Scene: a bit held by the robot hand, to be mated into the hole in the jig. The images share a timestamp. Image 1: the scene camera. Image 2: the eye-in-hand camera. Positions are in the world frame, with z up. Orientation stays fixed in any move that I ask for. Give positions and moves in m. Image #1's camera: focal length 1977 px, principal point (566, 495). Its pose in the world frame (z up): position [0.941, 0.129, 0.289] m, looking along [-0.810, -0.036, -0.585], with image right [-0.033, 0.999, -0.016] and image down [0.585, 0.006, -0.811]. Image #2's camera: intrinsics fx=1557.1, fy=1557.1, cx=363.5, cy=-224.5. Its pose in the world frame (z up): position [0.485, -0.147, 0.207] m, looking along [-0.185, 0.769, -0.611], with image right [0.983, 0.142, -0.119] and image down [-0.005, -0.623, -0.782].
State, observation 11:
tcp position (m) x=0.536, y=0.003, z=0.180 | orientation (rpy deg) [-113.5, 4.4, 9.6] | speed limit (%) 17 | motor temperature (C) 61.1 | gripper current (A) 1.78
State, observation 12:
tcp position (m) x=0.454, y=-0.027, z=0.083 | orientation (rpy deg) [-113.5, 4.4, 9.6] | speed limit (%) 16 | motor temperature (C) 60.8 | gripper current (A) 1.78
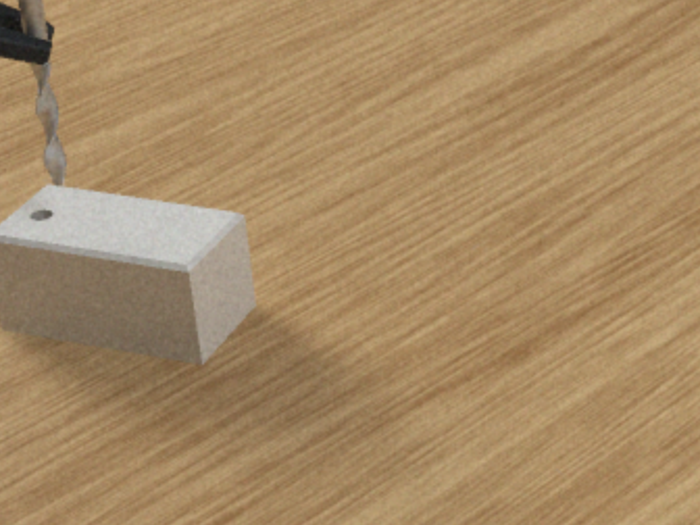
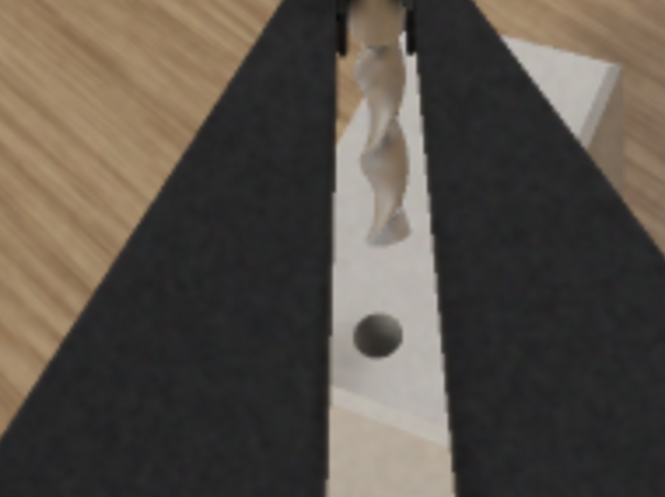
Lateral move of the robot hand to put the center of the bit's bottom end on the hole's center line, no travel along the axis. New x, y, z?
x=0.452, y=-0.034, z=0.083

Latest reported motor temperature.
60.8 C

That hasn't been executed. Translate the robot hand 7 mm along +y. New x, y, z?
x=0.454, y=-0.020, z=0.083
